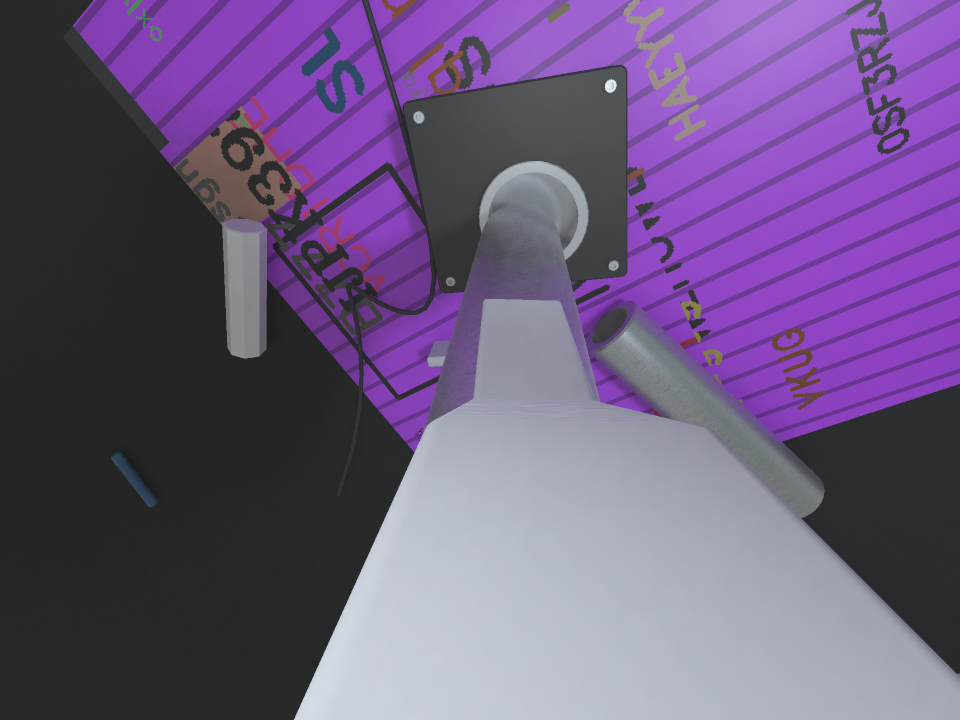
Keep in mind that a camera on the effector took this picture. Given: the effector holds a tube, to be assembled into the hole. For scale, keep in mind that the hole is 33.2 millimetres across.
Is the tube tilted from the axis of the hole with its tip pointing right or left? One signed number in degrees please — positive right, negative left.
-2.7
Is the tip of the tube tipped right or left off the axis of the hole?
Left
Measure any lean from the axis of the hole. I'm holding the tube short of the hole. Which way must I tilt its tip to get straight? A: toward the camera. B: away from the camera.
A
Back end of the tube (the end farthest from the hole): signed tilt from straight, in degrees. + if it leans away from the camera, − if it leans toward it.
-2.0°
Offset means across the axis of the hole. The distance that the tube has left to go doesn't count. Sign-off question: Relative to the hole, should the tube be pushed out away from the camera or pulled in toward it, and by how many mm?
In toward the camera, 8 mm
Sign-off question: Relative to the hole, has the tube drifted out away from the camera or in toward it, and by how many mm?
Out away from the camera, 8 mm
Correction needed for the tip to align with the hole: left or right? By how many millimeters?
3 mm right
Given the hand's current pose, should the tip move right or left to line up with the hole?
Right
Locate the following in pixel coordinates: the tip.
(519, 243)
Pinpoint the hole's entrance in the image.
(532, 219)
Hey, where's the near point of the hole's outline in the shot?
(541, 172)
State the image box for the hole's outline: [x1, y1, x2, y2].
[488, 172, 578, 262]
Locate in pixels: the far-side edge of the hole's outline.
(525, 262)
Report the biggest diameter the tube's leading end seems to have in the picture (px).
79
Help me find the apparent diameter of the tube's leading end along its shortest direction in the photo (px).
77
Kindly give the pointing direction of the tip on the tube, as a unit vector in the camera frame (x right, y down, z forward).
[0.07, -0.49, 0.87]
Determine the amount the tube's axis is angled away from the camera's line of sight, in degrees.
15.5
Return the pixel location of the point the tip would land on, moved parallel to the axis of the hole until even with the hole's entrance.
(520, 239)
